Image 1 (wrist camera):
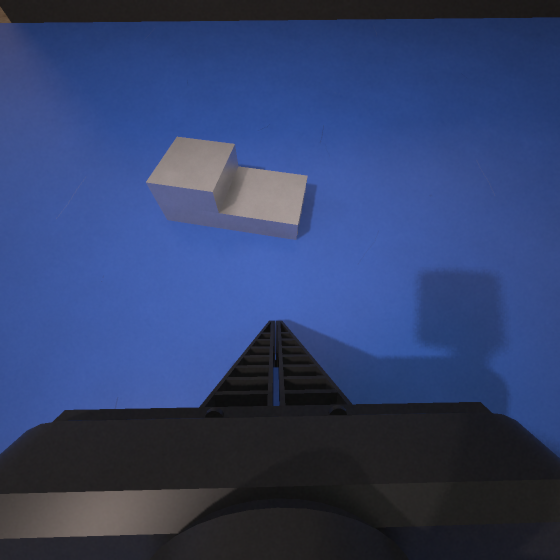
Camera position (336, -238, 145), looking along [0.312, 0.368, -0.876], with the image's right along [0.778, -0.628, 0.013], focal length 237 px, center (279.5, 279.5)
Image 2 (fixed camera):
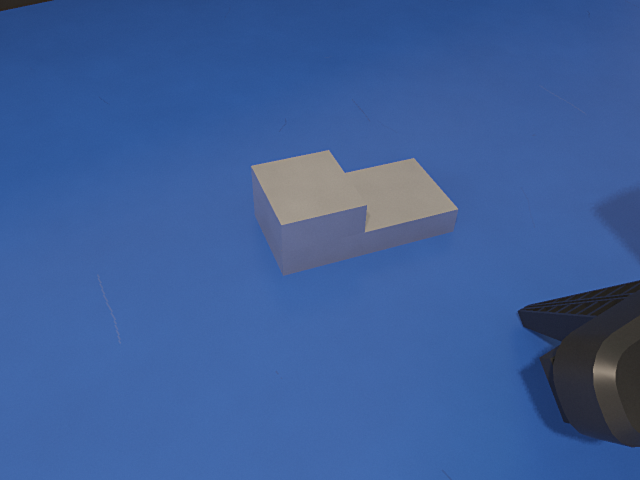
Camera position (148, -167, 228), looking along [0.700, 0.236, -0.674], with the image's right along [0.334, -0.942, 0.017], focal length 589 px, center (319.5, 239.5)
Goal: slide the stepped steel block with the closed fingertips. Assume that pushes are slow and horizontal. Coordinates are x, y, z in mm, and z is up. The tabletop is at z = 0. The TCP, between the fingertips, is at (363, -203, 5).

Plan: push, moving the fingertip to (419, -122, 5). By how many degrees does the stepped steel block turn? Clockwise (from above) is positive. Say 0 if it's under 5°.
-21

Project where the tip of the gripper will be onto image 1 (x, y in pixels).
(266, 208)

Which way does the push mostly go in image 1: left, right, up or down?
up

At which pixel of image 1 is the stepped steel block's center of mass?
(225, 190)
